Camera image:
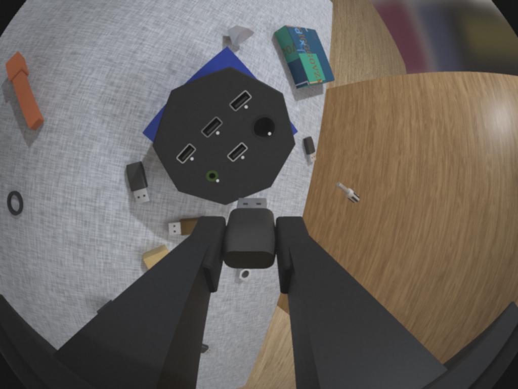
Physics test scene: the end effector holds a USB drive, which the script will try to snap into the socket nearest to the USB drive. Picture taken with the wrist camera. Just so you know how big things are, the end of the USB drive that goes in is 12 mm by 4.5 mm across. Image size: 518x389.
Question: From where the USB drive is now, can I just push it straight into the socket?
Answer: No. Tilt the USB drive's back end 10.6° right and 12.0° away from the camera, pivoting on its tip. Twist it 40.7° counterclockwise, as seen from its back end. Shift the USB drive 2.3 mm right and 4.0 mm towards the camera. Then guide it straight in.
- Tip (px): (252, 202)
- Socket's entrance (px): (237, 152)
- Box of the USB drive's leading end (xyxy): [238, 197, 266, 207]
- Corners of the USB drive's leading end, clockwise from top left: (238, 197), (266, 197), (266, 207), (238, 206)
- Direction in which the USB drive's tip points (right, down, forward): [0.00, -0.41, 0.91]
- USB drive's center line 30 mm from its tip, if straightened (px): (273, 255)
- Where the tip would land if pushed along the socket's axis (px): (236, 158)
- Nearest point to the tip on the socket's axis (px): (254, 193)
